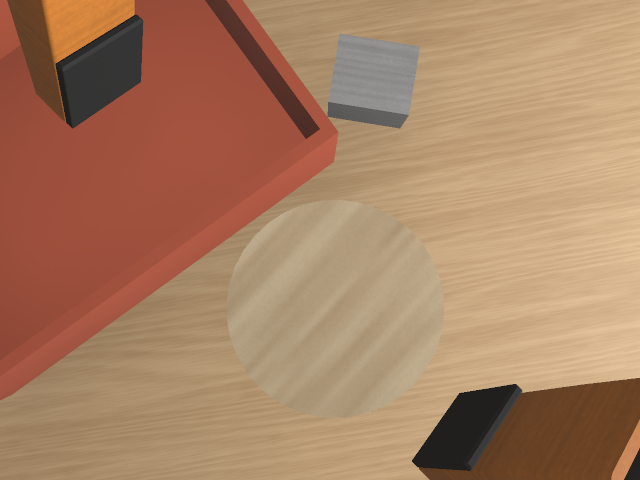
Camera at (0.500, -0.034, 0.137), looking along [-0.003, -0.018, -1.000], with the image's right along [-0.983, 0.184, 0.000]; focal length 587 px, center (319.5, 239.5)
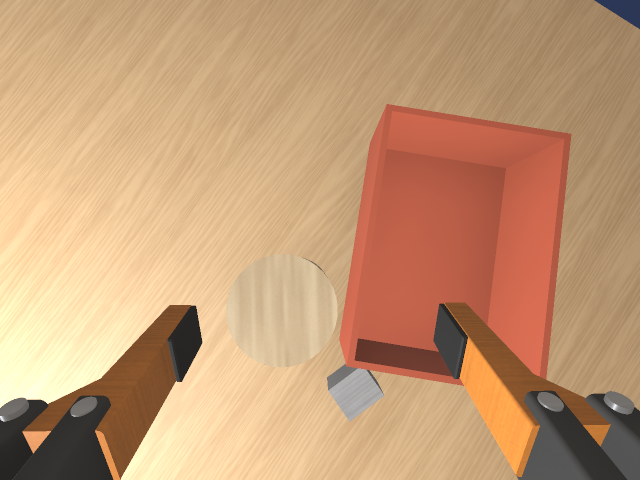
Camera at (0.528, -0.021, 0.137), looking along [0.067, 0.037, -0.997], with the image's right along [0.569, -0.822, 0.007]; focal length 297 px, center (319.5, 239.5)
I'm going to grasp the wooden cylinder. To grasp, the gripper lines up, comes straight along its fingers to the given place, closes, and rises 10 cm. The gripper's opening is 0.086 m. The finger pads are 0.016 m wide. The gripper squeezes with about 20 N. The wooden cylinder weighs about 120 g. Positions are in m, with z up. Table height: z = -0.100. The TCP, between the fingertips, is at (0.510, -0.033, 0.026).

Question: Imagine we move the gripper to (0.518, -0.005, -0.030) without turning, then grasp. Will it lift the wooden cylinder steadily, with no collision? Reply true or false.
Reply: true
